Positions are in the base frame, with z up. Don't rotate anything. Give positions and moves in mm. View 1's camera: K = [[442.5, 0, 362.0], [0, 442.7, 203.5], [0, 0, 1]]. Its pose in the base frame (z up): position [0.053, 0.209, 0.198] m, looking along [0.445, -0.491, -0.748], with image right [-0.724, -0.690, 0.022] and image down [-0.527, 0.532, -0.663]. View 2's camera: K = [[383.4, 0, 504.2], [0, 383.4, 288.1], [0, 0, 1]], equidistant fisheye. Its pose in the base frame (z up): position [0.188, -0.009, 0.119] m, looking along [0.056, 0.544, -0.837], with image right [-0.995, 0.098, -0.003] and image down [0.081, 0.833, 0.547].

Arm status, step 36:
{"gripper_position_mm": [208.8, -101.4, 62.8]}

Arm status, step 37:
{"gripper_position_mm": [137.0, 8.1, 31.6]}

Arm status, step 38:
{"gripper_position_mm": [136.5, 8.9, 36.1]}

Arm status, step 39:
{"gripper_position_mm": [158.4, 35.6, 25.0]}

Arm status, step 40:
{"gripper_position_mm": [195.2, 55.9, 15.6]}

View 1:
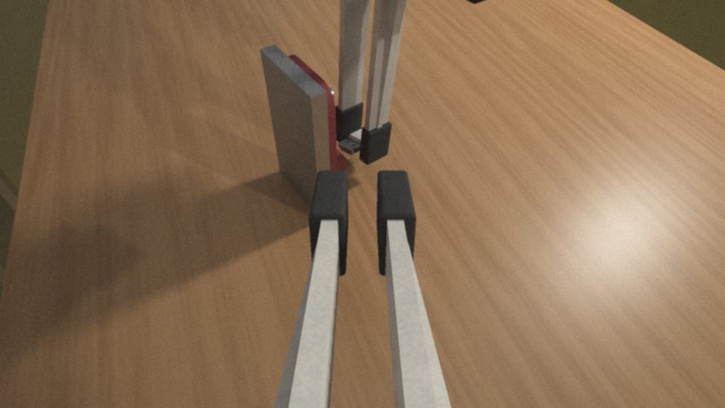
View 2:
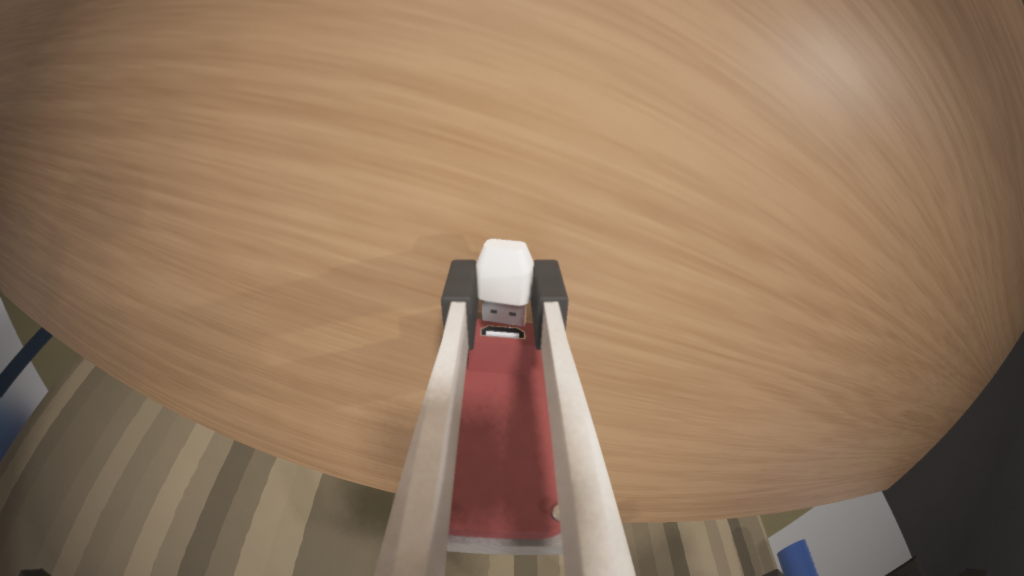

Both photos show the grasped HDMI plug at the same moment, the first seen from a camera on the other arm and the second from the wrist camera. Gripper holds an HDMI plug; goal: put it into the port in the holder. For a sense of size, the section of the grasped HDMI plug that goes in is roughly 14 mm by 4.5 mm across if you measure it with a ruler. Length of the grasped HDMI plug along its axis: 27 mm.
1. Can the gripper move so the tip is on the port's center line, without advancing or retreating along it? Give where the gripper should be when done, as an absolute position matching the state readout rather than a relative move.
[195.3, 55.9, 14.0]
